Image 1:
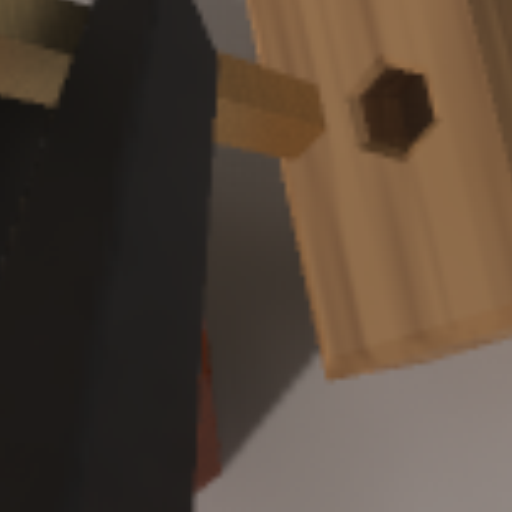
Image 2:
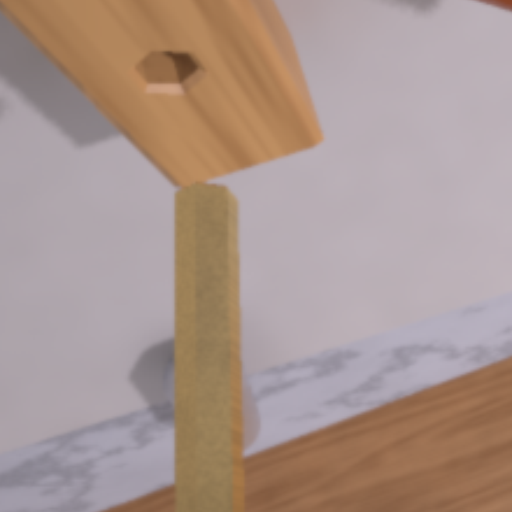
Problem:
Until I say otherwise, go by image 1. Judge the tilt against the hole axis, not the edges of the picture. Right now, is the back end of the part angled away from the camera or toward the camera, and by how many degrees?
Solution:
Toward the camera, 13 degrees
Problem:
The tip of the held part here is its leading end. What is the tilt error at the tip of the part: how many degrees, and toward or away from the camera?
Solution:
13° away from the camera
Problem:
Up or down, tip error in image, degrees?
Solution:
Down 4°
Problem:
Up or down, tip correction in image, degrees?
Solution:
Up 4°
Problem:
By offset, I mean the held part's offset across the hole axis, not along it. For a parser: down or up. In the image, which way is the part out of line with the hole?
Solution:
down
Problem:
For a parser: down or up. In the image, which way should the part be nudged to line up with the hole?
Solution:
up
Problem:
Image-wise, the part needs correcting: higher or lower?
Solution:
Higher
